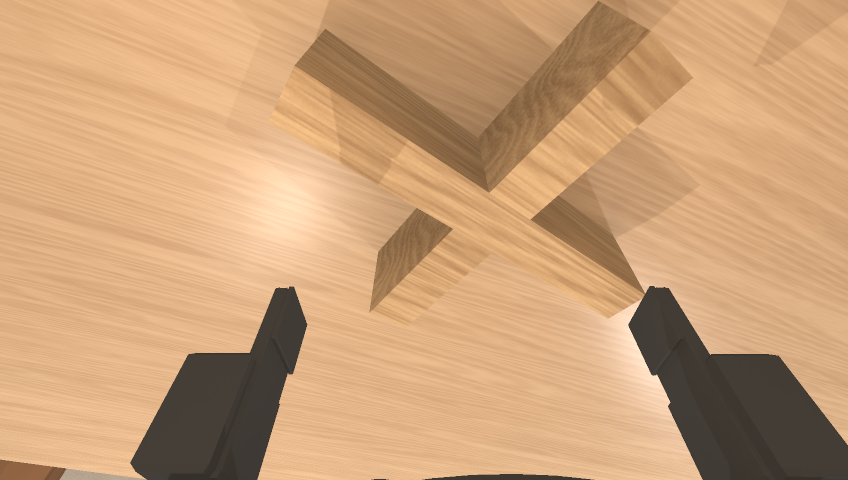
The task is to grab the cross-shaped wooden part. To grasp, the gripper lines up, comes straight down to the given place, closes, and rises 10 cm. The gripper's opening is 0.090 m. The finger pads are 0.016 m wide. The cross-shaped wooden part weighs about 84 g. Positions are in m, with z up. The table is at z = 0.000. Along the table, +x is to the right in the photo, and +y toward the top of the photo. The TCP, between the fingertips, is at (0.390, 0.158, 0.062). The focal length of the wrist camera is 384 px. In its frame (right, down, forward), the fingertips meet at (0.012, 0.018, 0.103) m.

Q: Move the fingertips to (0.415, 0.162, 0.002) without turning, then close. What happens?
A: It's held firmly, and lifts cleanly.

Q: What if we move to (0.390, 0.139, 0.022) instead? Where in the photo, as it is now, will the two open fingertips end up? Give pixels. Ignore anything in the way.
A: (337, 257) and (576, 256)

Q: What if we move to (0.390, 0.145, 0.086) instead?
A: (286, 418) and (660, 420)
